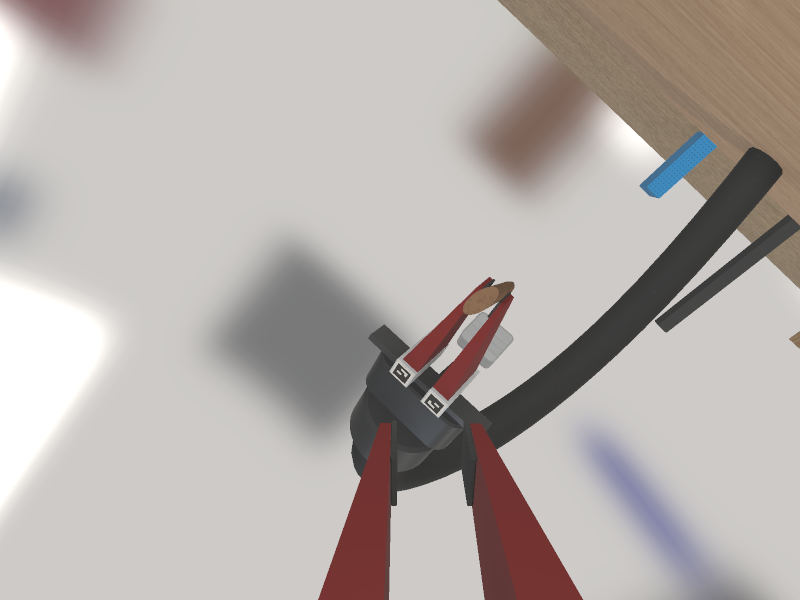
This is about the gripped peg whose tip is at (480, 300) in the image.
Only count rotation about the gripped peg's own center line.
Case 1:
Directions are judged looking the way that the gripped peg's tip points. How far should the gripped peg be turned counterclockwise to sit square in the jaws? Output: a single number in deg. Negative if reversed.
-15
